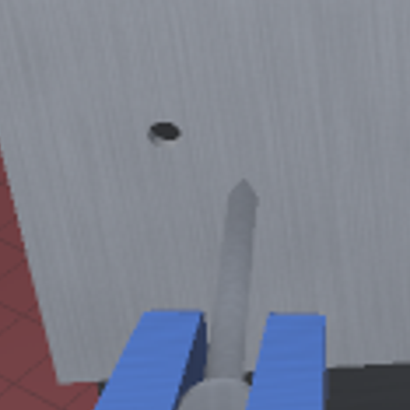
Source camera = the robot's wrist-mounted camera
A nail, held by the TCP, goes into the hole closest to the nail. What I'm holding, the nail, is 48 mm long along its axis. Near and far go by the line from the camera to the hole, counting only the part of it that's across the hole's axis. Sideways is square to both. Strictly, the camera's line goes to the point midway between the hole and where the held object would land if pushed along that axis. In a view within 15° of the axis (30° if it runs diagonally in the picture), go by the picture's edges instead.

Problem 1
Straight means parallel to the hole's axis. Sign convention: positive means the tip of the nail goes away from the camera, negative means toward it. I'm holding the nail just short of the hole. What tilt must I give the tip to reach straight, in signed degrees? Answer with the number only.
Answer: -14

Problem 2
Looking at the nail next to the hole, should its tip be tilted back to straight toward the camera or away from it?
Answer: Its tip should be tilted back toward the camera.

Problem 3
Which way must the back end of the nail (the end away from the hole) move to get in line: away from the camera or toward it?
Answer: Away from the camera

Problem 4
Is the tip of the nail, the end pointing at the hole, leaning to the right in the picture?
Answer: No

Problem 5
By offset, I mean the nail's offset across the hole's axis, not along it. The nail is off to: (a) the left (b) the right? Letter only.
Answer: b

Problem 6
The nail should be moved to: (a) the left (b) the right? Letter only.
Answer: a
